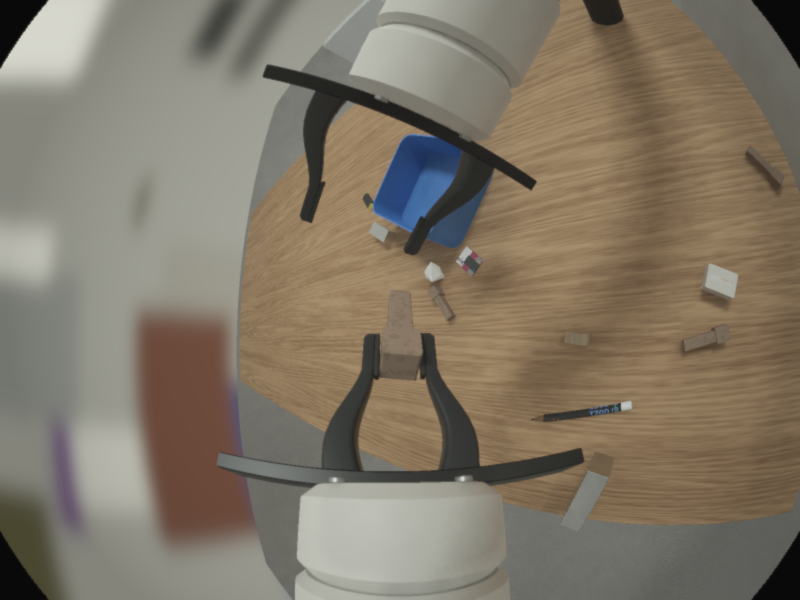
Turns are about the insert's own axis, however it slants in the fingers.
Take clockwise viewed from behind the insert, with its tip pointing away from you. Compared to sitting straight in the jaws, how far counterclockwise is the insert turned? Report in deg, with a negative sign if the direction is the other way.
-8
